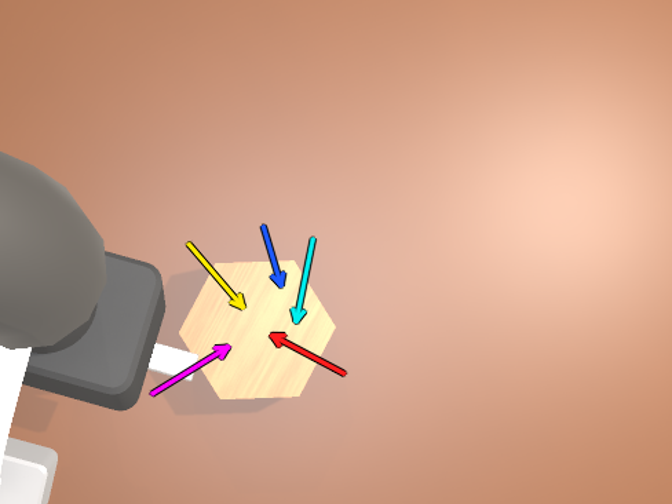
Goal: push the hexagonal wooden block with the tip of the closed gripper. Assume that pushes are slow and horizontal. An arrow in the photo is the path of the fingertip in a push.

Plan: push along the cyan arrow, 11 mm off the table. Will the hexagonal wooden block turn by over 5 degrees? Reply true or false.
true
